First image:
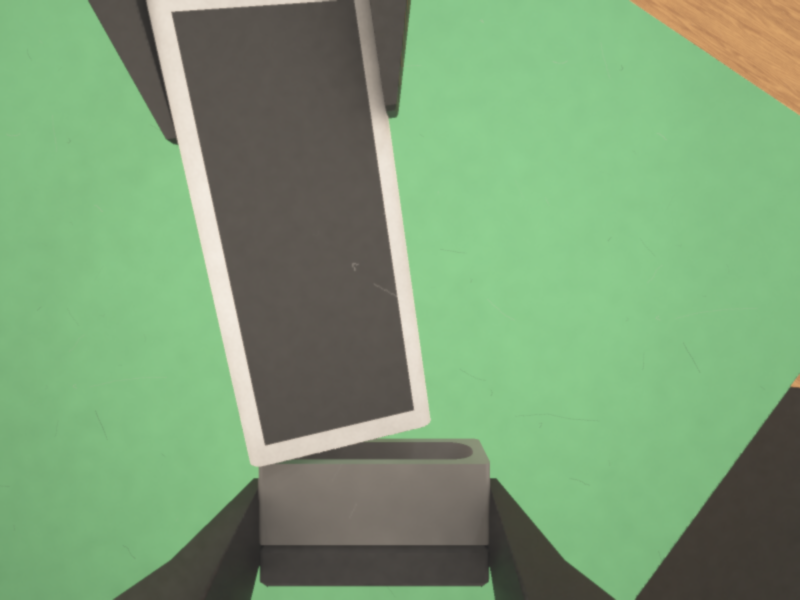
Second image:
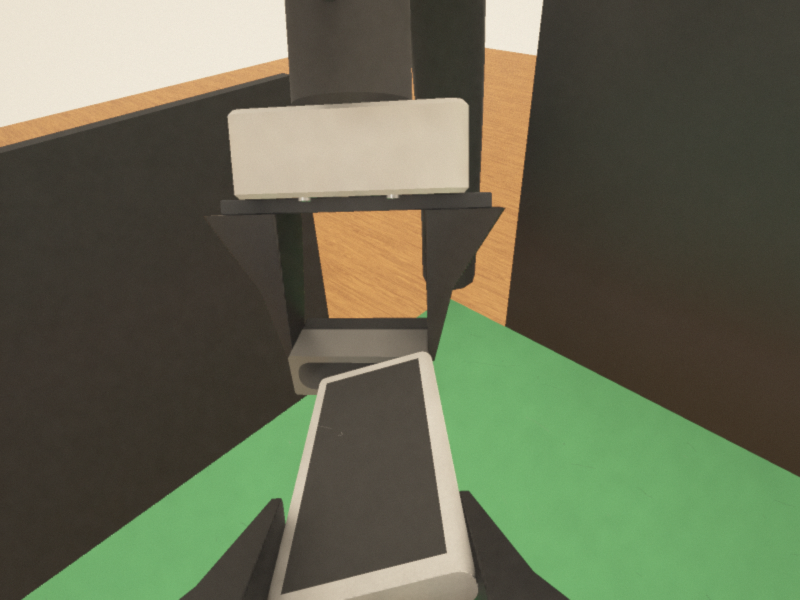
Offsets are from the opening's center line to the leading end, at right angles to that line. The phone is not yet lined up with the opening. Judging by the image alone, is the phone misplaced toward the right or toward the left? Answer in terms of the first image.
Toward the left

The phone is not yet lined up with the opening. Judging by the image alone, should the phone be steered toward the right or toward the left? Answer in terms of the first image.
Toward the right

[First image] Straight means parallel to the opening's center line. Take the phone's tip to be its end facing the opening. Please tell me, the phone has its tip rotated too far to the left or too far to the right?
Too far to the right.

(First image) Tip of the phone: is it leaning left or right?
Right.

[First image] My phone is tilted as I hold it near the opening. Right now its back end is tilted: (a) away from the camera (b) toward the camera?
b

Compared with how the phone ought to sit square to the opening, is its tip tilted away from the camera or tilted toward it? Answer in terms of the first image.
Away from the camera

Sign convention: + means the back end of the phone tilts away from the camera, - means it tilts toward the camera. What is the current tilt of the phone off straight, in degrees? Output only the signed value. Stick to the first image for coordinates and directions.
-10

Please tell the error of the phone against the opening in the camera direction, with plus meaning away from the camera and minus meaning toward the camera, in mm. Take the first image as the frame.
-3.9 mm

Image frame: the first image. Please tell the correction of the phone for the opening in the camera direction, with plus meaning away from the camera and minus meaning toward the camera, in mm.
+3.9 mm

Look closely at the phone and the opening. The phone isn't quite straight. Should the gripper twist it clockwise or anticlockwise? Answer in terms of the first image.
clockwise

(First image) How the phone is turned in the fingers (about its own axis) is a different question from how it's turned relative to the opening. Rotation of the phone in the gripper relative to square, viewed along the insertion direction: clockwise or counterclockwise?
Counterclockwise

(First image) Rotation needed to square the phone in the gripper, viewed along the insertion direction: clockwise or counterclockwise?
Clockwise

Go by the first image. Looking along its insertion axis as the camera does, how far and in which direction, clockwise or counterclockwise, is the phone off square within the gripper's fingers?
It's 15° counterclockwise off square in the fingers.
